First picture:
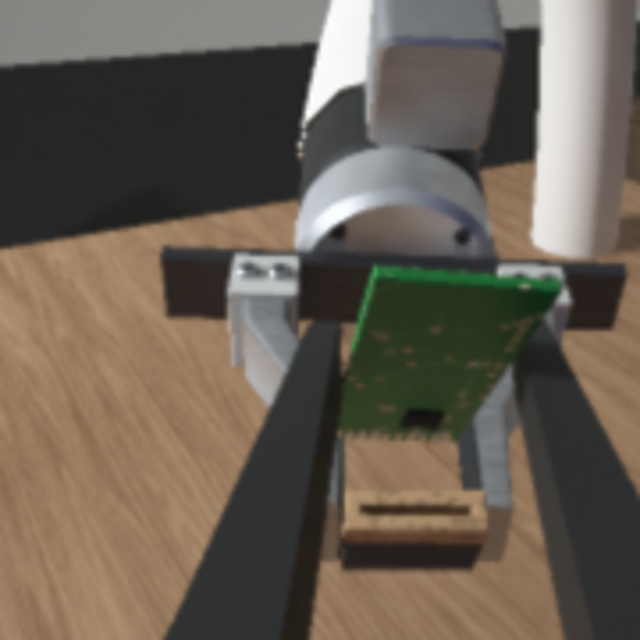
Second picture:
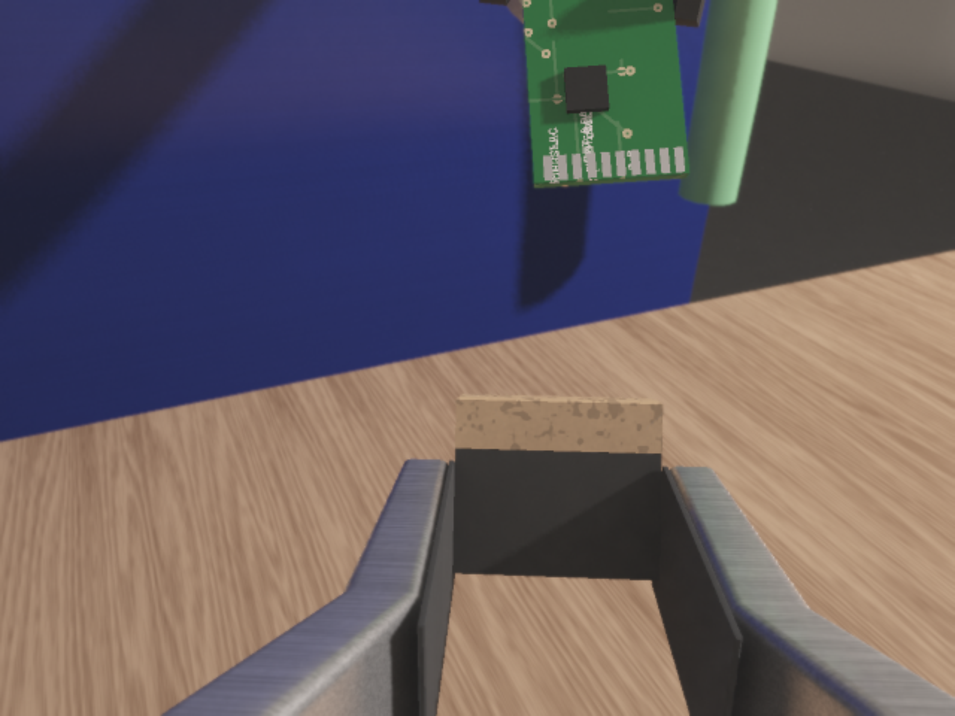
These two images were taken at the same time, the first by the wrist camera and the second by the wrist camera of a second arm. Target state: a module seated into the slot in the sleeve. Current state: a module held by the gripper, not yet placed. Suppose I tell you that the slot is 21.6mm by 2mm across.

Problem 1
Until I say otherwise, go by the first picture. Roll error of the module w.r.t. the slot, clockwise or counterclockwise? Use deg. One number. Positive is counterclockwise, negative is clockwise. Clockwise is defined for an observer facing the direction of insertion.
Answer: 0

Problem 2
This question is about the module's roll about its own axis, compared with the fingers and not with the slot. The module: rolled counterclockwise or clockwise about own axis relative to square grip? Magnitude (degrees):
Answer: 1° clockwise

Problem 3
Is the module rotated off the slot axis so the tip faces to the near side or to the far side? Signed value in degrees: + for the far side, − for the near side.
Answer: 8

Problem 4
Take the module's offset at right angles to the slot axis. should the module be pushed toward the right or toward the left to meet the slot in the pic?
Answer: toward the right

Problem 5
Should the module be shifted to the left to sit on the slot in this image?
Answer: No

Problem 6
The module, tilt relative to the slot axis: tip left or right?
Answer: Left
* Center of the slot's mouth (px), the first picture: (417, 509)
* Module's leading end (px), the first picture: (393, 435)
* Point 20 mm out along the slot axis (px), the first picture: (427, 466)
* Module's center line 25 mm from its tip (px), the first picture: (418, 383)
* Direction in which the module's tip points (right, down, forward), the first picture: [-0.18, 0.44, 0.88]
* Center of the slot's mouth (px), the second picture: (557, 397)
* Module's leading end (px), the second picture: (611, 181)
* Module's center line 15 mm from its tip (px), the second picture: (603, 80)
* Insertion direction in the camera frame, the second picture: [-0.02, 1.00, 0.00]
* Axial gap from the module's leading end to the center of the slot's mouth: 30.1 mm
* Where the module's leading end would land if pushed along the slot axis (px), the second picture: (606, 399)
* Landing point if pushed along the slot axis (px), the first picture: (382, 504)

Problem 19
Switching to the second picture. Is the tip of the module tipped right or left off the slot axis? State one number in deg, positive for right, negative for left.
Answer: 5

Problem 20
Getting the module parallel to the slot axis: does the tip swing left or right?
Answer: Left
